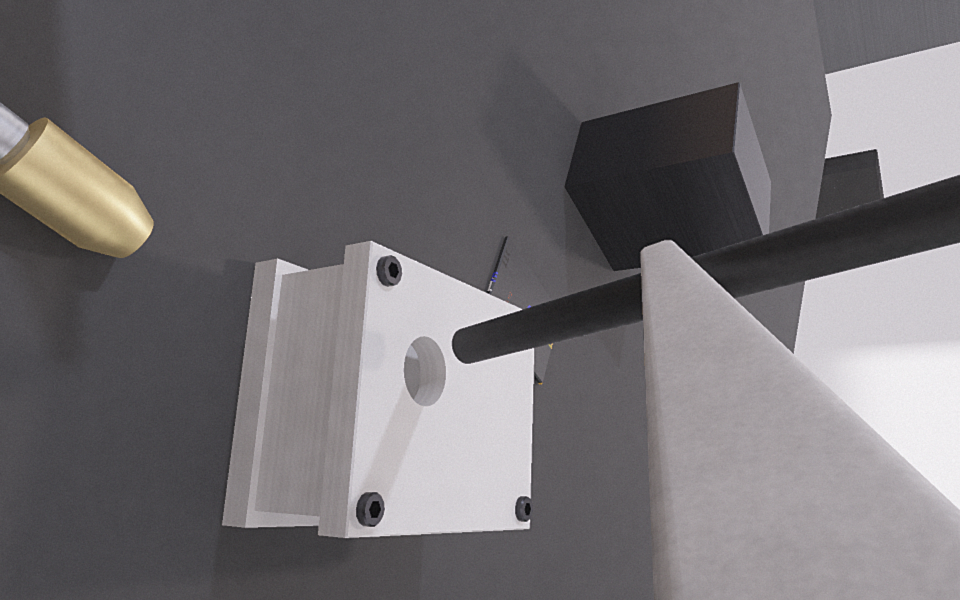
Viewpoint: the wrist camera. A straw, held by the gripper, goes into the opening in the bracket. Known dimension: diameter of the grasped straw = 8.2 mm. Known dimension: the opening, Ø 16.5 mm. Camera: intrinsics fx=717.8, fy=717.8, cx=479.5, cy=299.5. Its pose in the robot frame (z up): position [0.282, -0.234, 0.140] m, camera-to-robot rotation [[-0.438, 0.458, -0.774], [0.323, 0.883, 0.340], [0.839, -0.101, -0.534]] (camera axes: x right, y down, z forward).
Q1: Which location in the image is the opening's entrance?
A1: (425, 371)
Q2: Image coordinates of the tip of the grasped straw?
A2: (466, 346)
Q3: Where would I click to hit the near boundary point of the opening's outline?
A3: (403, 373)
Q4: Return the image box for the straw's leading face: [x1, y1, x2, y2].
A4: [451, 328, 479, 364]
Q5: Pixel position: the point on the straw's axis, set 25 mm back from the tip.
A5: (545, 324)
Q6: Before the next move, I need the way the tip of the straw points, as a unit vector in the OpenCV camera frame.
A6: [-0.64, 0.22, 0.73]
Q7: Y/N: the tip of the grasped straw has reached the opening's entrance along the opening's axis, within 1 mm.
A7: No
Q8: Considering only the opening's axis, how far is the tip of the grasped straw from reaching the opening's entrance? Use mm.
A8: 12.8 mm
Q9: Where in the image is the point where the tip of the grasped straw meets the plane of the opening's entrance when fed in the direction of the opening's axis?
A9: (420, 349)
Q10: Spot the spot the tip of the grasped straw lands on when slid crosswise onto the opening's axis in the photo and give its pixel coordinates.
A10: (471, 368)
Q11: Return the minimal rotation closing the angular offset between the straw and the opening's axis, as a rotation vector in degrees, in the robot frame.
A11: [-14, -11, 0]
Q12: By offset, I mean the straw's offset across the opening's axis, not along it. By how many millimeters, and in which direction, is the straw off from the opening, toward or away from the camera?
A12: 1.5 mm toward the camera
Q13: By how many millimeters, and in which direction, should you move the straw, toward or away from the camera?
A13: 1.5 mm away from the camera
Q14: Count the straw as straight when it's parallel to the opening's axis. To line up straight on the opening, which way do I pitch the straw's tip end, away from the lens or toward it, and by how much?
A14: Toward the lens, 16°
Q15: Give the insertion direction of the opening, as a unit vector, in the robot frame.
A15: [0.00, 0.00, -1.00]
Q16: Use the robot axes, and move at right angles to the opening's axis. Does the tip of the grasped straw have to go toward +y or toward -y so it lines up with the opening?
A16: +y
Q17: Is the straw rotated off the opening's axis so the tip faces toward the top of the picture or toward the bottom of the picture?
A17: Down
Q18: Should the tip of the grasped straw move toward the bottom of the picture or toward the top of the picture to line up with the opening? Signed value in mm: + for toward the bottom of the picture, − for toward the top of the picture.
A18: 5.1
